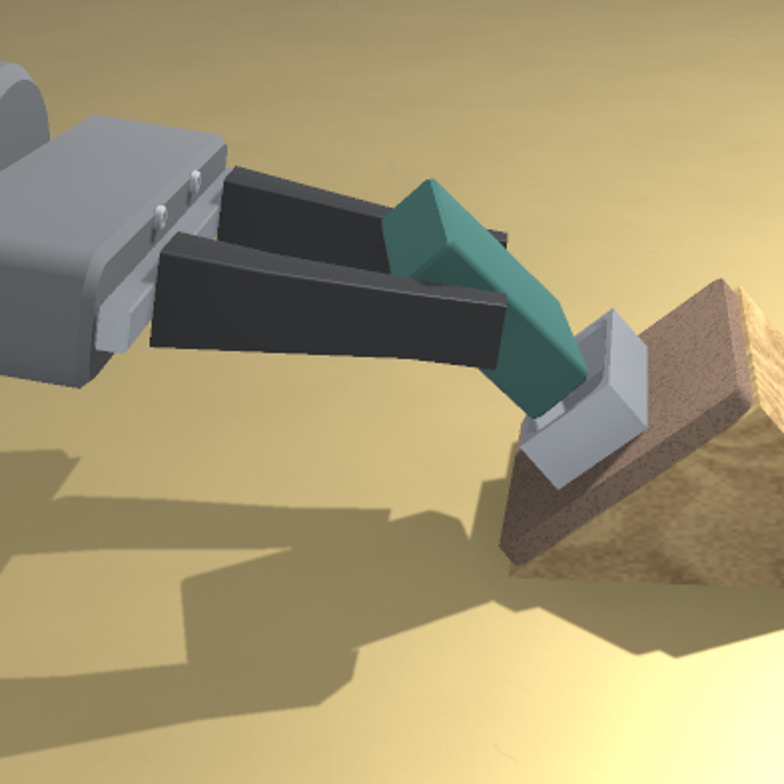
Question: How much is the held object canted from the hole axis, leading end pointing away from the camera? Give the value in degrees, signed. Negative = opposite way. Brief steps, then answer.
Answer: If it were straight, the held object would be seen about 75° from end-on
It's seen about 61° from end-on
Its back end leans 75 - 61 = 14° toward the camera, so its leading end points away from the camera
Answer: +14
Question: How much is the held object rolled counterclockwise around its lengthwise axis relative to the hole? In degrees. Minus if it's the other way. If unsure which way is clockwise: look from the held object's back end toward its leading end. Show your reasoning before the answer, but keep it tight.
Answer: Across its leading end, its midline runs from (523, 379) to (572, 339)
Matched to the hole, that would run from (522, 377) to (572, 341)
So it's rolled about 6° counterclockwise
Answer: +6
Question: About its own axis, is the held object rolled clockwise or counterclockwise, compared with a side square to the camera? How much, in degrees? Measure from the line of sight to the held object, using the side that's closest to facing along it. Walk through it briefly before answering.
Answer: Across its leading end, its midline runs from (523, 379) to (572, 339)
Square to the camera, that would run from (525, 382) to (570, 336)
So it's rolled about 13° clockwise
Answer: clockwise, 13°
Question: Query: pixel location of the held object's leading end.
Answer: (547, 359)
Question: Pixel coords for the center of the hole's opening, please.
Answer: (568, 373)
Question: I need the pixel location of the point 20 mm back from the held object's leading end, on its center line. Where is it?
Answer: (487, 302)
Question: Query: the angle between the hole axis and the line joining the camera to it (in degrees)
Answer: 74°
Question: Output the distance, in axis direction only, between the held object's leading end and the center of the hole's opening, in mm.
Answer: 6.1 mm
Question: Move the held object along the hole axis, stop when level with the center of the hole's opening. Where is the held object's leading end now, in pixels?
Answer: (565, 380)
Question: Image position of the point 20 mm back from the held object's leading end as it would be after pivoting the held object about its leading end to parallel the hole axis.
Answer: (488, 291)
